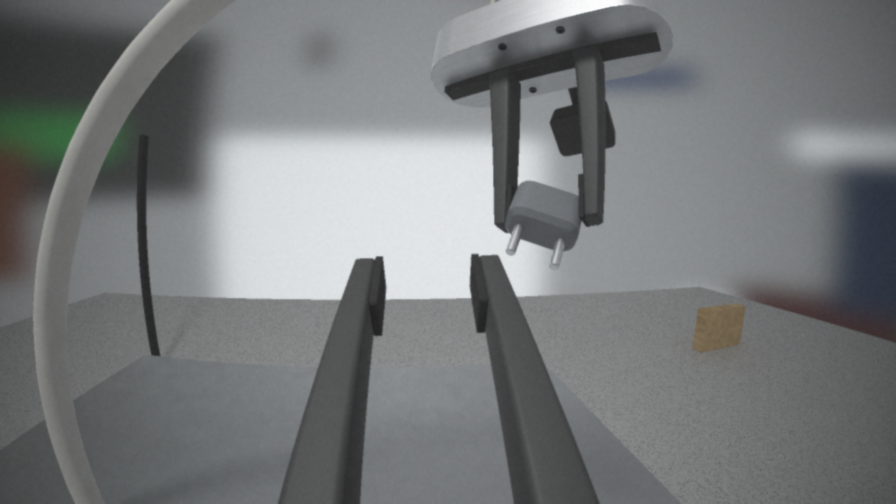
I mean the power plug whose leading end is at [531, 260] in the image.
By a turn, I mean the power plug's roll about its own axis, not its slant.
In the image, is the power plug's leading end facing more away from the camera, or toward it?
Toward
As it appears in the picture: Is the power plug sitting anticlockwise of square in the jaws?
No
